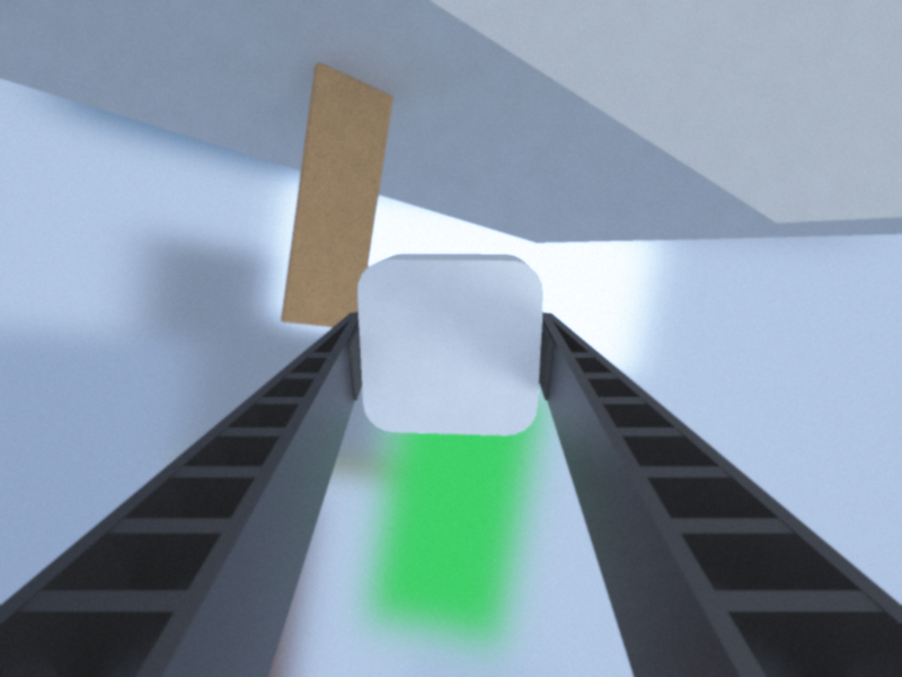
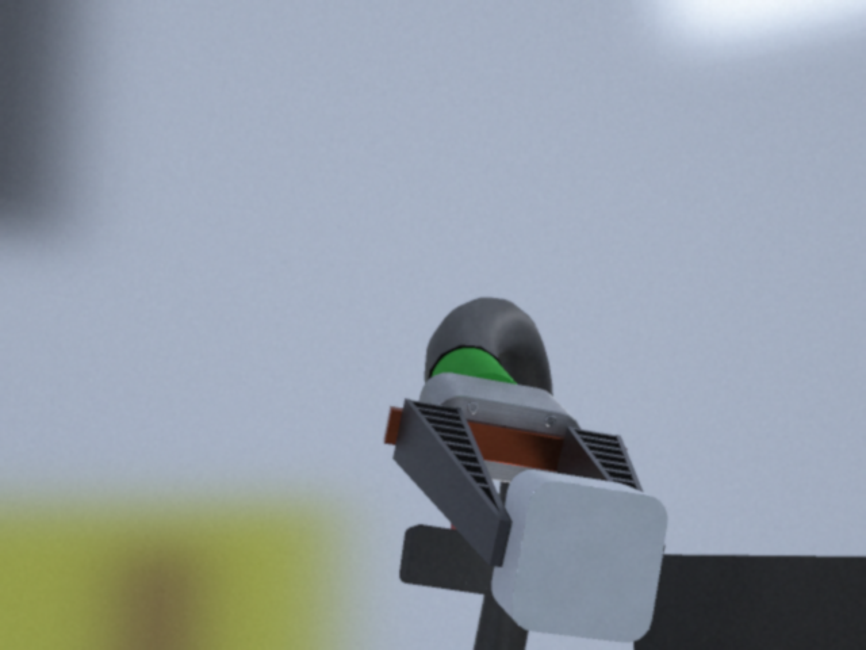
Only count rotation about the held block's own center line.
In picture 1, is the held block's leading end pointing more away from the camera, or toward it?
away
